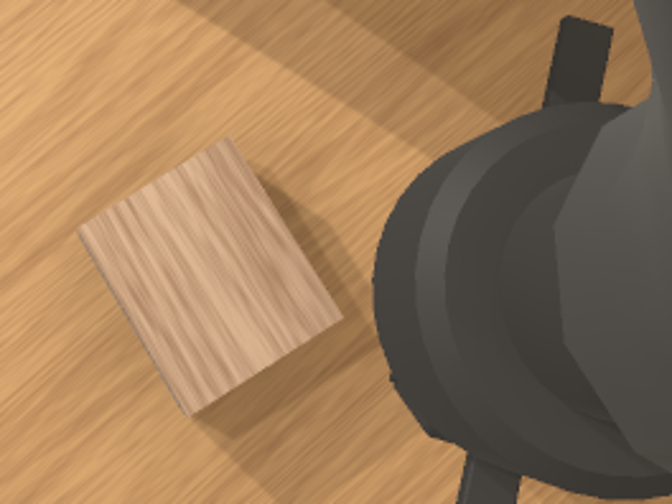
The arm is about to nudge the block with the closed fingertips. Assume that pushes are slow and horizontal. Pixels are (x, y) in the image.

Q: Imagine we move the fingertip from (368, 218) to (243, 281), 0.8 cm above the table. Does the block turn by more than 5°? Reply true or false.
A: true

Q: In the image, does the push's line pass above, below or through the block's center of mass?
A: Below it
